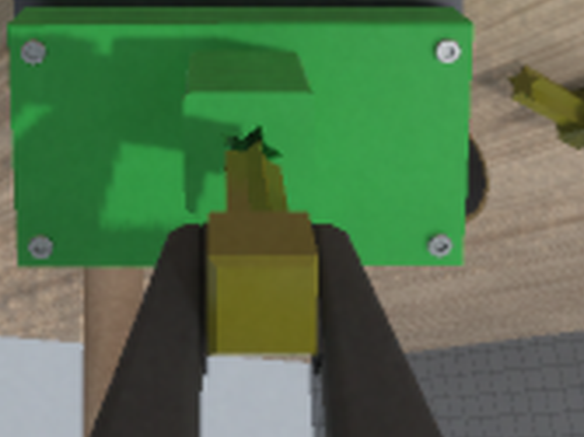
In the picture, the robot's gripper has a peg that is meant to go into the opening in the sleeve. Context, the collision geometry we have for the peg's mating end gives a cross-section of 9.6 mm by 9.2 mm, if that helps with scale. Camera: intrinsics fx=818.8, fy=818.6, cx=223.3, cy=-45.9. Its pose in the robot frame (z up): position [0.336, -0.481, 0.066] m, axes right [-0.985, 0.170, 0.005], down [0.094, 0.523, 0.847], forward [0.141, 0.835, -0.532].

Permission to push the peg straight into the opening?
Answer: Yes. It's lined up and straight, so slide it straight in.
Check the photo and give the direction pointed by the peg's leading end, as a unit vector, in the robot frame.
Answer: [0.13, 0.75, -0.65]
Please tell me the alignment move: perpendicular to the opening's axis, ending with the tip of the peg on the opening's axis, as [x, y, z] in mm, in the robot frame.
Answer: [0.0, 0.0, -0.1]
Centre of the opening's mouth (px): x=249, y=154
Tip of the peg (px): x=250, y=166
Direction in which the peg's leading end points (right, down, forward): [0.00, -0.15, 0.99]
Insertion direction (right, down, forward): [0.00, -0.15, 0.99]
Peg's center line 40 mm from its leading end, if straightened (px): x=262, y=303
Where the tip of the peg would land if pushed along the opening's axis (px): x=249, y=154
